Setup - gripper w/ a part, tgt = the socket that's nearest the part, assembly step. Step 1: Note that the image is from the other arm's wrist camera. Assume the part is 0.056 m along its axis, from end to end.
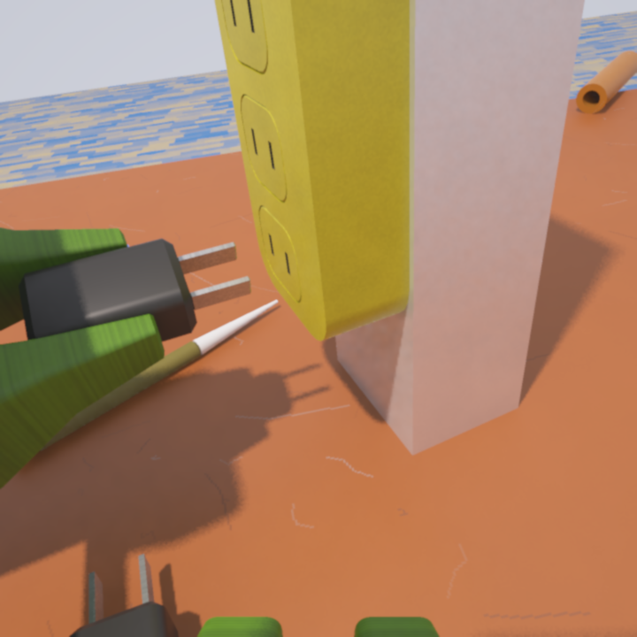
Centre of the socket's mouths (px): (279, 253)
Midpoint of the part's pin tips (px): (243, 267)
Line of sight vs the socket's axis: 75 degrees
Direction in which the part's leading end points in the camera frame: [0.92, -0.29, 0.25]
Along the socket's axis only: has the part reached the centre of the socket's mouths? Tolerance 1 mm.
No
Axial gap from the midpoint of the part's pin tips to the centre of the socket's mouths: 10.9 mm
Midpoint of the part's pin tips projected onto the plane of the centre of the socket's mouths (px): (279, 256)
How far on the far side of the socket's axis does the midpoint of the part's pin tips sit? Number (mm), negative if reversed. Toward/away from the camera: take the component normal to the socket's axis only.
1.0
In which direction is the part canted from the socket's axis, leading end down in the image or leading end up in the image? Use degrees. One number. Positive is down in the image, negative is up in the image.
1
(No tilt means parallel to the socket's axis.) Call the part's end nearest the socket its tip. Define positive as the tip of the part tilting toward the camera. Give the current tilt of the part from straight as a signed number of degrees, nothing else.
2
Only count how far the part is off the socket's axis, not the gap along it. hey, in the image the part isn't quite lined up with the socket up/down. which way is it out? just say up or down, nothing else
down
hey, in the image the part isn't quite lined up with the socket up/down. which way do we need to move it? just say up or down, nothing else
up
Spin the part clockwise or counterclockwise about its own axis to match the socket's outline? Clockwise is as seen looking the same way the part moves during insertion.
Counterclockwise
